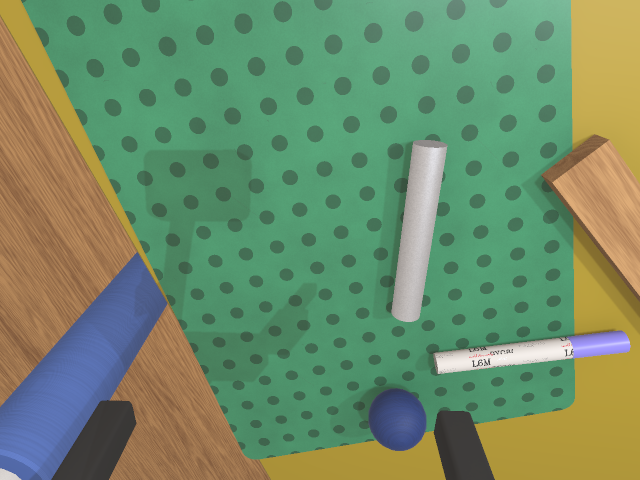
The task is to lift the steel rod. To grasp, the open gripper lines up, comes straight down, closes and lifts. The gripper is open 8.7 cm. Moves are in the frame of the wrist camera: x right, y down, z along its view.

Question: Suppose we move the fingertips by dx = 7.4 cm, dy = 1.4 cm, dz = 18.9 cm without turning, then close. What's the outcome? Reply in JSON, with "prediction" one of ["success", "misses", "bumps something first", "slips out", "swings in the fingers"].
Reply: {"prediction": "misses"}

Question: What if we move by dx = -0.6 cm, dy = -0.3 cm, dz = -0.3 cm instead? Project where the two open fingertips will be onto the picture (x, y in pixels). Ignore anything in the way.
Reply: (111, 402) and (414, 411)

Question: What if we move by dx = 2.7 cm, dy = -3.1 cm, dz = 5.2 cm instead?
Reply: (255, 283) and (465, 289)

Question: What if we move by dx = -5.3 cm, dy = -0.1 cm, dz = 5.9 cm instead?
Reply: (74, 351) and (275, 357)

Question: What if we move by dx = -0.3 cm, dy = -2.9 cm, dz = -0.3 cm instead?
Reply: (122, 311) and (427, 320)

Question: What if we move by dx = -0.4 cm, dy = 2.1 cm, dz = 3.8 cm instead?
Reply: (169, 426) and (397, 433)

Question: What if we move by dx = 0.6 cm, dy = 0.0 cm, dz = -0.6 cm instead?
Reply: (147, 418) and (460, 428)
